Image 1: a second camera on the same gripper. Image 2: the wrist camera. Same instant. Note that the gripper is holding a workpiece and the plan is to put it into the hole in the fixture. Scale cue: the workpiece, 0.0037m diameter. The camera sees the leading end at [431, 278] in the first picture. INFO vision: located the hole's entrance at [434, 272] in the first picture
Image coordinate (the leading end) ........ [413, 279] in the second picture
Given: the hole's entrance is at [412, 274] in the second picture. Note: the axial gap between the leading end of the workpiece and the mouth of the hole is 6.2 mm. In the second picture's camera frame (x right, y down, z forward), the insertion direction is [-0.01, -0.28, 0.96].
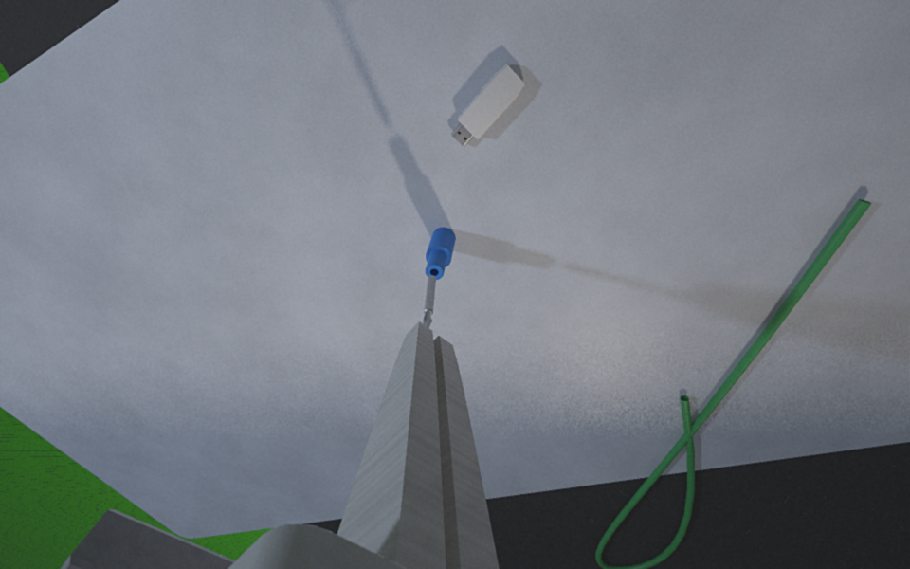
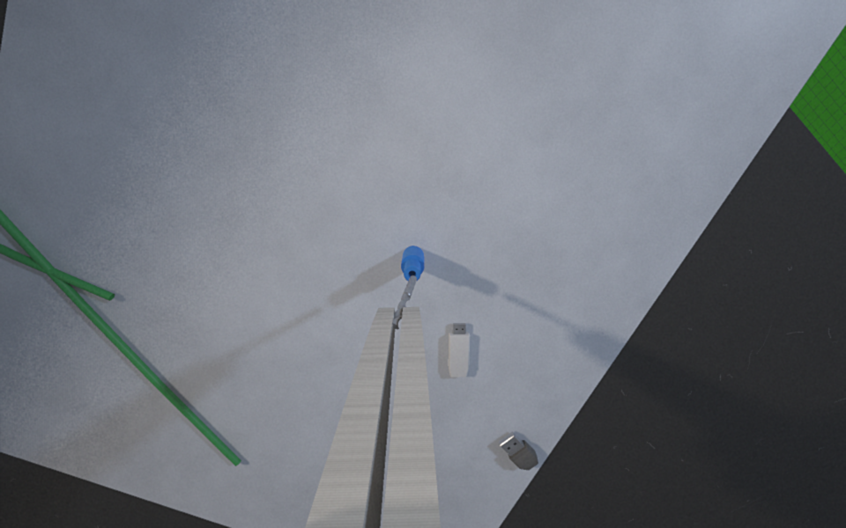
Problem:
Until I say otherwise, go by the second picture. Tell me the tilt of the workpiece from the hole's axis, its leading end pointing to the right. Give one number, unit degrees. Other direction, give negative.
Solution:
6

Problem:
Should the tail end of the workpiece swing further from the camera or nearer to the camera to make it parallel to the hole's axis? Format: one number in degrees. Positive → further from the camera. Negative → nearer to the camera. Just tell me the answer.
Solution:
-1

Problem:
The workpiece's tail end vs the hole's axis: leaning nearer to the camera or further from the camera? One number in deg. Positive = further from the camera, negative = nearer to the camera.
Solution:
1
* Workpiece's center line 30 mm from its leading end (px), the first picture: [427, 324]
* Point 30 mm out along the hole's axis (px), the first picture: [423, 311]
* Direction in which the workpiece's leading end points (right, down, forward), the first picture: [0.01, -0.60, 0.80]
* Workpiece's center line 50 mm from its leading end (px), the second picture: [395, 323]
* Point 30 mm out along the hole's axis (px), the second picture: [410, 296]
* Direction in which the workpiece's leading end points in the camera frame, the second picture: [0.10, -0.28, 0.95]
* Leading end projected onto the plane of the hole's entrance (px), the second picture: [413, 275]
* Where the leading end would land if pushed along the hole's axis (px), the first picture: [433, 271]

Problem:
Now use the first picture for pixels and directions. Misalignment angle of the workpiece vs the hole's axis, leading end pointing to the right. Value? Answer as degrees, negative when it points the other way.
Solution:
-6

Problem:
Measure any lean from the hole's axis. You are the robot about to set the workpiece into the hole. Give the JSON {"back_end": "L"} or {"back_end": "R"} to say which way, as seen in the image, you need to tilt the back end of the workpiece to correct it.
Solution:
{"back_end": "L"}
